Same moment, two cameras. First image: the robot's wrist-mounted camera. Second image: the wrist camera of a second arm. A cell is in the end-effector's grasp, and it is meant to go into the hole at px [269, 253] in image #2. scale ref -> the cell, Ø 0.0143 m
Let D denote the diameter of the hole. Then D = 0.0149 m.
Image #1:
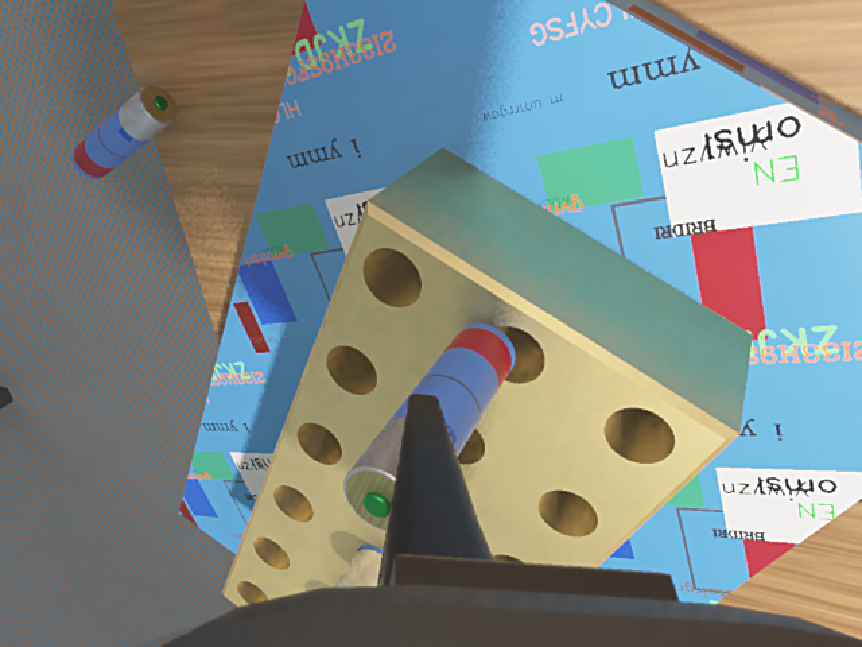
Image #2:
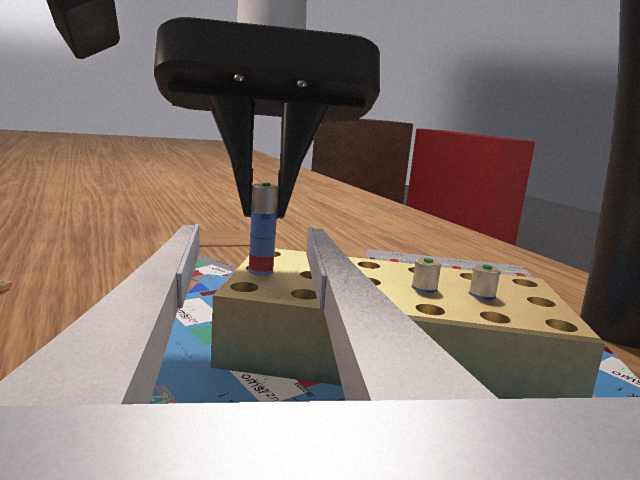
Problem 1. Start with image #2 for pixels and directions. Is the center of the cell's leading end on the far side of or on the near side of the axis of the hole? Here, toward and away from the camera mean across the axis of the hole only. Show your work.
Image #2: leading end at [260, 271], hole at [269, 253]
Image #1: leading end at [485, 350], hole at [638, 436]
Let g be the gap along the axis, d the offset away from image #2's camera, and s the offset to the right in image #2
s ≈ -4.7 mm
In image #2 it looks -10.7 mm out along the axis: 0.96 g + 0.29 d = -10.7
In image #1 it looks -36.5 mm across the axis (right is positive): 0.99 d - 0.14 s = -36.5
Solving: g = 0.2 mm, d = -37.5 mm
So: near side
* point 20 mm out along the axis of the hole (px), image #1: [619, 499]
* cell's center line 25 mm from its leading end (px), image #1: [439, 415]
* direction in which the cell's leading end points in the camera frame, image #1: [0.42, -0.48, 0.77]
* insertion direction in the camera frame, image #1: [0.42, -0.48, 0.77]
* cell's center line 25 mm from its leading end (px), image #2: [263, 229]
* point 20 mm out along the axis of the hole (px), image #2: [271, 223]
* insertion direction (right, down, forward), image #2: [-0.08, 0.96, 0.26]
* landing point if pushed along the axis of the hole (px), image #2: [260, 272]
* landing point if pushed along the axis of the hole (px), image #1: [485, 349]
